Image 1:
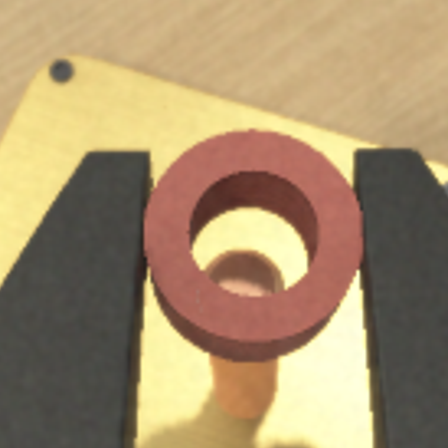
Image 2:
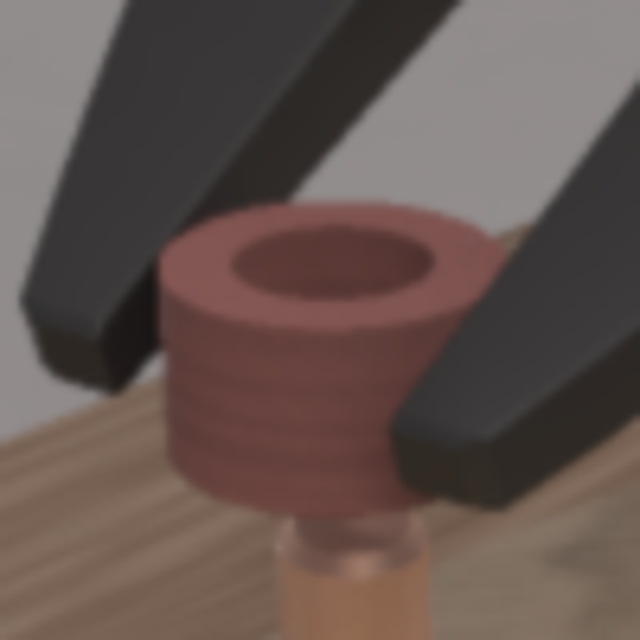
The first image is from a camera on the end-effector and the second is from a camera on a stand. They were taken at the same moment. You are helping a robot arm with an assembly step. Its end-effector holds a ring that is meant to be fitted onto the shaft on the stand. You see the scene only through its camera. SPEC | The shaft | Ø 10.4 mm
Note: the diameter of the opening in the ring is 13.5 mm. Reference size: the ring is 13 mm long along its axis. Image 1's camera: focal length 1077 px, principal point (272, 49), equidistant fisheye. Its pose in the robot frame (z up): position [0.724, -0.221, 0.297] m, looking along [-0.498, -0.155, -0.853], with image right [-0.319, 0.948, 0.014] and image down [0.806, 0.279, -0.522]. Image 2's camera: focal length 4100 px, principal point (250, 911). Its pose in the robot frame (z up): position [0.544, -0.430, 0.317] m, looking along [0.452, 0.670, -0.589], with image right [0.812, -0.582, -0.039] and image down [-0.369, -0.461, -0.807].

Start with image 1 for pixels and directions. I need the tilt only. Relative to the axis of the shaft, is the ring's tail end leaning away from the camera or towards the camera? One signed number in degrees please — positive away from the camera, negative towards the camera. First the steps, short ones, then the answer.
Lower end at (248, 265)
10 mm back along its center line: (252, 240)
If it were straight, that would be at (248, 232)
The difference has a component of 8.3 px towards the camera
At about 8.82 px/mm, that's 8.3 / 8.82 = 0.9 mm
Its tail end leans asin(0.9 / 10) = 5° that way, so its lower end points away from the camera
Final answer: -5

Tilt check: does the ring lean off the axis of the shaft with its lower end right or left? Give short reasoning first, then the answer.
Lower end at (248, 265)
10 mm back along its center line: (252, 240)
If it were straight, that would be at (248, 232)
The difference has a component of 4.2 px right
At about 9.46 px/mm, that's 4.2 / 9.46 = 0.4 mm
Its tail end leans asin(0.4 / 10) = 2° that way, so its lower end points left
Final answer: Left

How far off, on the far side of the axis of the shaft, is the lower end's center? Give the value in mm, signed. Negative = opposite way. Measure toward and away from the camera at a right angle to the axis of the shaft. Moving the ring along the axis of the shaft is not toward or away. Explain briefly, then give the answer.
Image 1: lower end at (248, 265), shaft at (241, 285)
Image 2: lower end at (335, 448), shaft at (352, 523)
Let g be the gap along the axis, d the offset away from image 1's camera, and s the offset to the right in image 1
s ≈ 0.9 mm
In image 1 it looks 2.3 mm out along the axis: 0.33 g + 0.95 d - 0.01 s = 2.3
In image 2 it looks 5.0 mm out along the axis: 0.86 g - 0.43 d + 0.28 s = 5.0
Solving: g = 5.7 mm, d = 0.4 mm
Final answer: 0.4
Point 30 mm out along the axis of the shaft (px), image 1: (238, 180)
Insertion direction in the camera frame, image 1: [-0.01, 0.52, 0.85]
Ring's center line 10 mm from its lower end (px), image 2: (333, 308)
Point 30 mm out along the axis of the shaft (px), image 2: (340, 115)
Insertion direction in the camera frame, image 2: [0.04, 0.81, 0.59]
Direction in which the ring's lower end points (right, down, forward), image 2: [0.02, 0.86, 0.50]
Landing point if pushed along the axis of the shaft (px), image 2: (337, 522)
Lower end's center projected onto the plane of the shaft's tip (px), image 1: (249, 281)
